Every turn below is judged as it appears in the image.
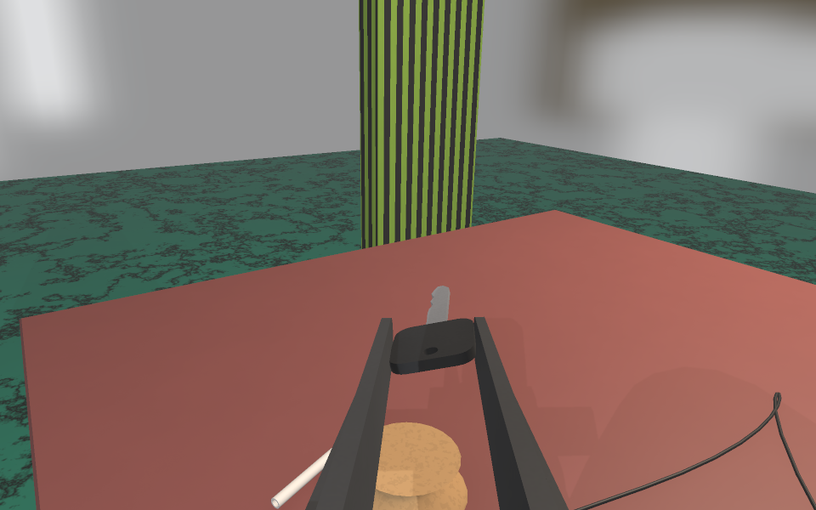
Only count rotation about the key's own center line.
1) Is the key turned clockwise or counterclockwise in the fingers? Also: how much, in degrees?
12° counterclockwise
